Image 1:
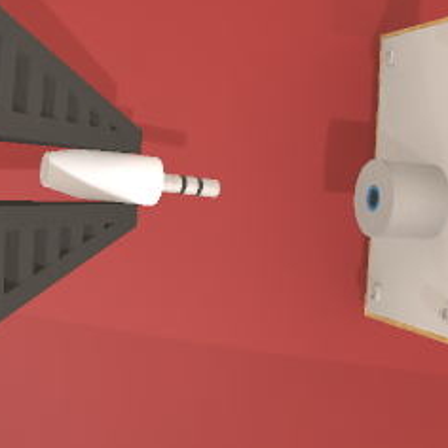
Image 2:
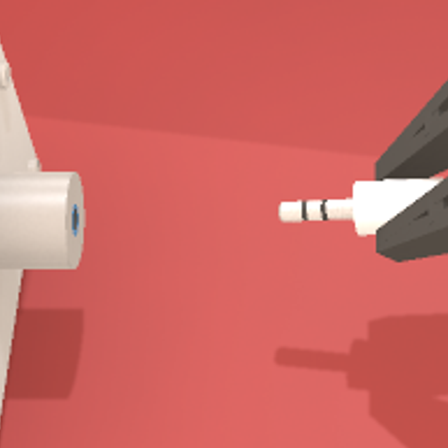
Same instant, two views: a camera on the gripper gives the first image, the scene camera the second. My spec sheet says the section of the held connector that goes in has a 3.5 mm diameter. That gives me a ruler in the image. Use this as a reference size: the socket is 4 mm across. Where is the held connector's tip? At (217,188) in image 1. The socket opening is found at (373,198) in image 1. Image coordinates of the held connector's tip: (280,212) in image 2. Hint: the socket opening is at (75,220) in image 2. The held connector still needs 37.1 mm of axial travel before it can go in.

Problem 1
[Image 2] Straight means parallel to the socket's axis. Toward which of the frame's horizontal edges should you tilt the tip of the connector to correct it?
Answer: Toward the top edge
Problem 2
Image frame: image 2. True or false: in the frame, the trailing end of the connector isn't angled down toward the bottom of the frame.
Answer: True
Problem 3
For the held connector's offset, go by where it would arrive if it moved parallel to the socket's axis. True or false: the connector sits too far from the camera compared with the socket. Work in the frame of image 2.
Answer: False
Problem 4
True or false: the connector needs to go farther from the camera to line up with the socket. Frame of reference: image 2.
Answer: True
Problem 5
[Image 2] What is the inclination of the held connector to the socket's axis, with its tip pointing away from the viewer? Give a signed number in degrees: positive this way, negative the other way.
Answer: +9
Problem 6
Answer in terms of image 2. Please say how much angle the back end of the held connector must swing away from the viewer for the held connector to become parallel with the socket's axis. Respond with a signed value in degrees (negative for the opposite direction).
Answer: +9
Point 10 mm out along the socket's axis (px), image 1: (333,195)
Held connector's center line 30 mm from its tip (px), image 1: (74,172)
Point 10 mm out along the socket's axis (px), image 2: (130,219)
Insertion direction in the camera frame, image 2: [-1.00, 0.02, 0.06]
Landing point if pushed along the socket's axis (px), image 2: (73,214)
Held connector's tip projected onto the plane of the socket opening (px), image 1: (378,198)
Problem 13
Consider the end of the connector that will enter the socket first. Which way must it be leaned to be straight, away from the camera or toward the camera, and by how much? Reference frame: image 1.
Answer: Toward the camera, 9°
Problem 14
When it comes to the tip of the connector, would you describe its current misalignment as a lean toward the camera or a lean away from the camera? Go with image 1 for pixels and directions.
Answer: Away
